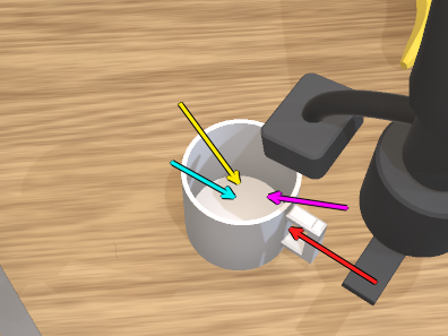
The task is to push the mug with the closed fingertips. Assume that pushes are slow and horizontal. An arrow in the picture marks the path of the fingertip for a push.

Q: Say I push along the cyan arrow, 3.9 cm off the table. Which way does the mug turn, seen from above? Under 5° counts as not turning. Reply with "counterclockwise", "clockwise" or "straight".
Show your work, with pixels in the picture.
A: The push goes from (172, 162) to (232, 196).
In the picture, it goes mostly right.
The center of mass is at (245, 205).
The push's line passes through the center of mass.
Pushing right, through the center of mass, slides it with almost no turn.
Answer: straight
